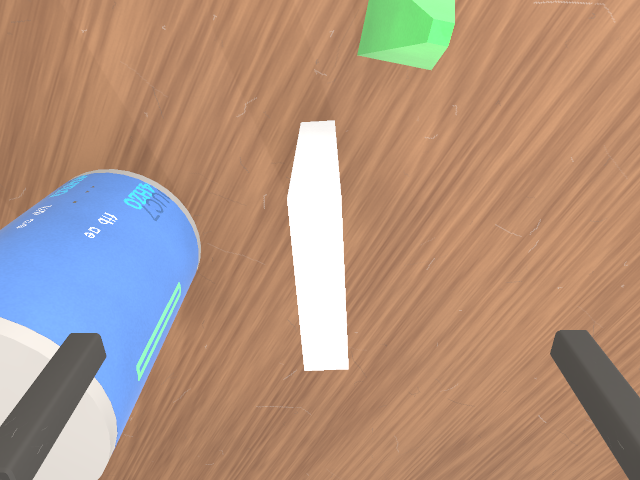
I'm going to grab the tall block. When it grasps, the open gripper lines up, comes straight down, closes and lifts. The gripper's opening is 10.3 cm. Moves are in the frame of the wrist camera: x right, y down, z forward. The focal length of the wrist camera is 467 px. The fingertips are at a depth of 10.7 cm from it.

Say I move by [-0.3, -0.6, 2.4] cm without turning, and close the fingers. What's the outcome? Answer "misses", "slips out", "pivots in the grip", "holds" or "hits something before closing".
misses

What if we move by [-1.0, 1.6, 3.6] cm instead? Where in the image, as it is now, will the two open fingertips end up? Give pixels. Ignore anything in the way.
[127, 370] and [462, 368]

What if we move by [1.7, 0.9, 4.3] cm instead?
[219, 341] and [540, 340]

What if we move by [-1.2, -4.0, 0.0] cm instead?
[51, 173] and [498, 168]
